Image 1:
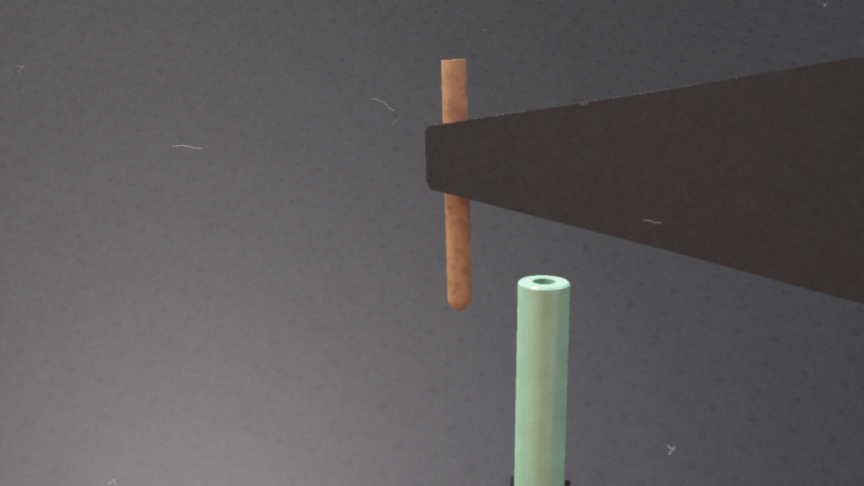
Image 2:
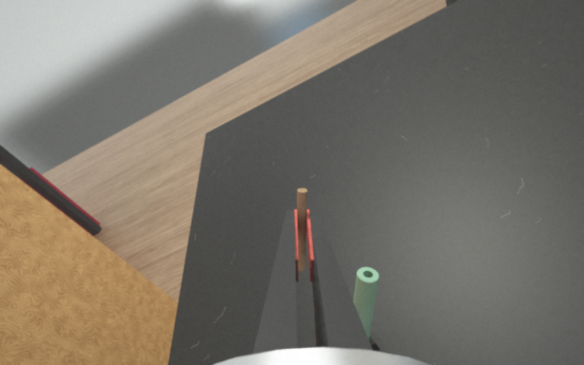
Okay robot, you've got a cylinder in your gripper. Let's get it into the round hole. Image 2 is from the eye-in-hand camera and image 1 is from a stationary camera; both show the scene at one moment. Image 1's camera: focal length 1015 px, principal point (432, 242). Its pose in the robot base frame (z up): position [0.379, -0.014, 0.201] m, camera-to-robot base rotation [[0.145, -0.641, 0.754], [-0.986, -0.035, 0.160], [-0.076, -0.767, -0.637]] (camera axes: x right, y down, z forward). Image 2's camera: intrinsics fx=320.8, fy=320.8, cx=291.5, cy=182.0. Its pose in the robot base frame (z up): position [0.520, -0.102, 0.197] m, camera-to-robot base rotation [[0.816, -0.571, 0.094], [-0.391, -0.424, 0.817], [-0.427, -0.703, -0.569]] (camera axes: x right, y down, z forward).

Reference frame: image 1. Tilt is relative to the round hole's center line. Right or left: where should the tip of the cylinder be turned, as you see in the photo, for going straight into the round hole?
left

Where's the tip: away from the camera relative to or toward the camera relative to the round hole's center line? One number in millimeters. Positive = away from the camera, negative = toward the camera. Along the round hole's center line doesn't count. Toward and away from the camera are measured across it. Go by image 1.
-29.9
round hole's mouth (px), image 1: (543, 281)
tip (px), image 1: (460, 309)
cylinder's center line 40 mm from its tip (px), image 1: (454, 91)
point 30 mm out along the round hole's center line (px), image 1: (547, 141)
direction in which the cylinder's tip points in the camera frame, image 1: [0.03, 0.98, 0.20]
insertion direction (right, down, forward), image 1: [0.00, 0.98, 0.22]
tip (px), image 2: (301, 270)
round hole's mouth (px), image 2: (368, 274)
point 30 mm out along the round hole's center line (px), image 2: (374, 225)
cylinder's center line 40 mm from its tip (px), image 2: (302, 201)
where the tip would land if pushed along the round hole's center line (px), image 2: (301, 273)
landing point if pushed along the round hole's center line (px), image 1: (459, 320)
